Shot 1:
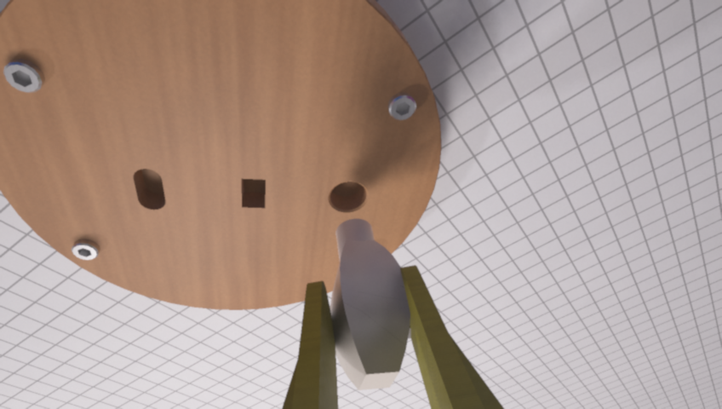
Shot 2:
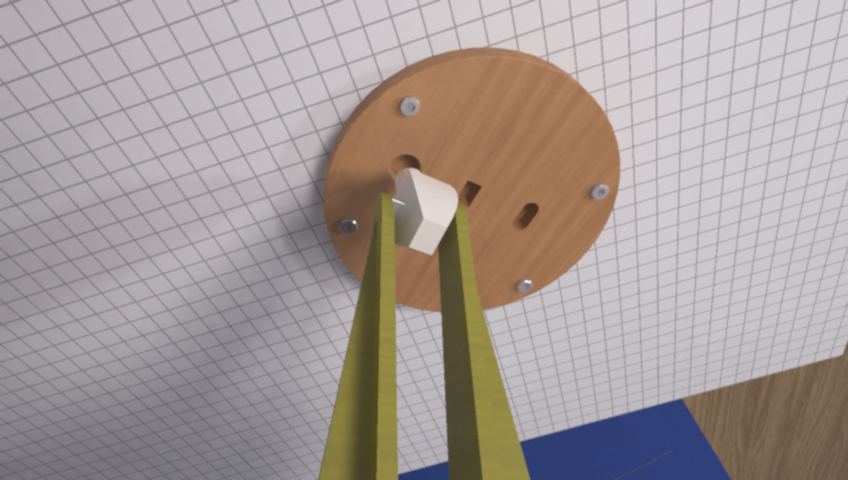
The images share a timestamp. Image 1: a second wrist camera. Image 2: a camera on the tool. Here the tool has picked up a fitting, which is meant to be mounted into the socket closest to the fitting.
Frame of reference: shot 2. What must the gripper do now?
Tilt the fitting's back end 3.2° left and 8.0° to the far side, pivoting on its tip. Move the fitting 0.6 mm left and 1.4 mm to the far side. Then guide it straight in.
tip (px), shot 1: (353, 229)
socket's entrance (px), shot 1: (348, 197)
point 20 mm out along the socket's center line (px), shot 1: (357, 253)
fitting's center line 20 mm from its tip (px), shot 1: (365, 302)
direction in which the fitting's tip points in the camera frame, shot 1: [-0.14, -0.75, 0.64]
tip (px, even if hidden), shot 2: (409, 181)
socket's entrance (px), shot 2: (405, 168)
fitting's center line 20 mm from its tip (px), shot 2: (418, 208)
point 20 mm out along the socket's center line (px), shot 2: (410, 201)
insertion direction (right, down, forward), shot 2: [-0.12, -0.60, 0.79]
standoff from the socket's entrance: 10.7 mm
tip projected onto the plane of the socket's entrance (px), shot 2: (406, 164)
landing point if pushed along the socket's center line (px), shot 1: (349, 201)

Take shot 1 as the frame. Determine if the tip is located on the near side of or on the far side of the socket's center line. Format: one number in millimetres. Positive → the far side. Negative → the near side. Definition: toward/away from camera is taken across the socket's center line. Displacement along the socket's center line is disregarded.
1.6

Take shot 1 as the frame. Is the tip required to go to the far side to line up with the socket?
no
